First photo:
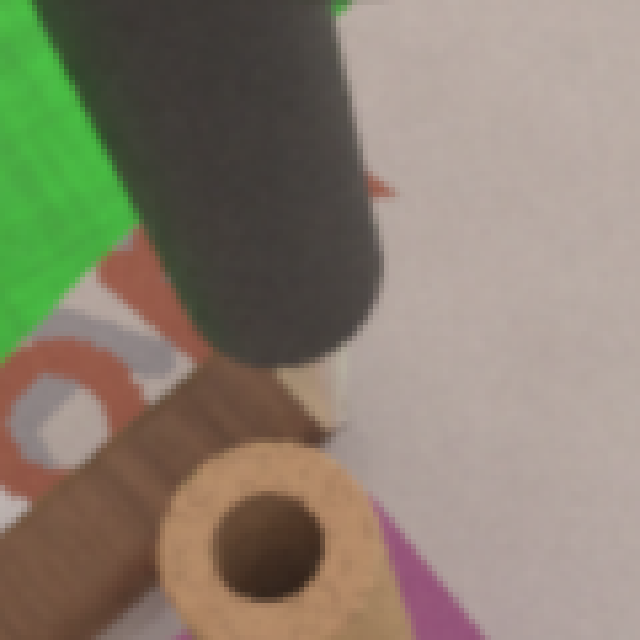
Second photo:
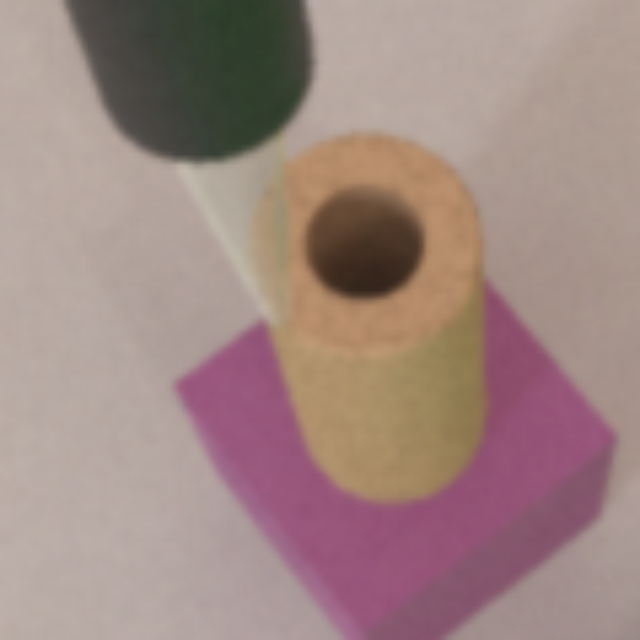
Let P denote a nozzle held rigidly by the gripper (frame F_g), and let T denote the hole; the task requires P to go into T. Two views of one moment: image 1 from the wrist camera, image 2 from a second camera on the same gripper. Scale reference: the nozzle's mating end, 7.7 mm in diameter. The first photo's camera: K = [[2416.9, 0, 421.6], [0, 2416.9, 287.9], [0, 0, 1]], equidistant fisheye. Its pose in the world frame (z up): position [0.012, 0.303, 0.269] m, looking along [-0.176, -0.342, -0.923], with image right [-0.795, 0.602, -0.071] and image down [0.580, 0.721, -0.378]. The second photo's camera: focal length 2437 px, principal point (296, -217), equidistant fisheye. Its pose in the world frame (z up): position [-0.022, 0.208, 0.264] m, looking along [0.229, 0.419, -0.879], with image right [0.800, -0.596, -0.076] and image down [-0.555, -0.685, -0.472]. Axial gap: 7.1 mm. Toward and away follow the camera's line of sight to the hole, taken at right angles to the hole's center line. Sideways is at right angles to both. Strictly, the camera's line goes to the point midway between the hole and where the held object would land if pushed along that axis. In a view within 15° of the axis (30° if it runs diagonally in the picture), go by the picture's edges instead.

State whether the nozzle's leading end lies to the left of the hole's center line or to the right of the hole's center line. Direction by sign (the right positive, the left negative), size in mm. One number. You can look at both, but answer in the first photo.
7.3

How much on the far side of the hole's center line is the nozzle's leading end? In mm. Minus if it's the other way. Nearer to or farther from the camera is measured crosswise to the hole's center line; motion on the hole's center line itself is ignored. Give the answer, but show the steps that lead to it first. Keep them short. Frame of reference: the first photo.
The first photo: bottom at (331, 419), hole at (268, 547)
The second photo: bottom at (278, 314), hole at (364, 242)
Let g be the gap along the axis, d the offset away from the first photo's camera, and s the offset to the right in the first photo
s ≈ 7.3 mm
In the first photo it looks 6.0 mm out along the axis: 0.31 g + 0.95 d - 0.07 s = 6.0
In the second photo it looks -3.6 mm out along the axis: 0.3 g - 0.93 d - 0.2 s = -3.6
Solving: g = 7.0 mm, d = 4.6 mm
=> 4.6

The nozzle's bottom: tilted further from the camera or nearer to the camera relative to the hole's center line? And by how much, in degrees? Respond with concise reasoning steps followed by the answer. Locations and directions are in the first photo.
Bottom at (331, 419)
50 mm back along its center line: (246, 173)
If it were straight, that would be at (223, 81)
The difference has a component of 91.9 px nearer to the camera
At about 18.36 px/mm, that's 91.9 / 18.36 = 5.0 mm
Its back end leans asin(5.0 / 50) = 6° that way, so its bottom points further from the camera
=> 6° further
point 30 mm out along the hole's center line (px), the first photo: (200, 403)
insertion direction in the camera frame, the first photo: [0.07, 0.38, 0.92]
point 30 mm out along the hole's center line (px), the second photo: (337, 78)
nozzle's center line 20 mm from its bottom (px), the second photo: (239, 183)
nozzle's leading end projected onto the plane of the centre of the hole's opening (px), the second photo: (287, 343)
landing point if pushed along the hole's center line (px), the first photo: (342, 452)

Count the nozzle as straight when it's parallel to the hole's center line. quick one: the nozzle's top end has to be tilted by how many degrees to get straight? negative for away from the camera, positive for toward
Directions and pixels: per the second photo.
+6°

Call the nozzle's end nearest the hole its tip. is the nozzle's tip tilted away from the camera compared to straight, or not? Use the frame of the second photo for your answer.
no
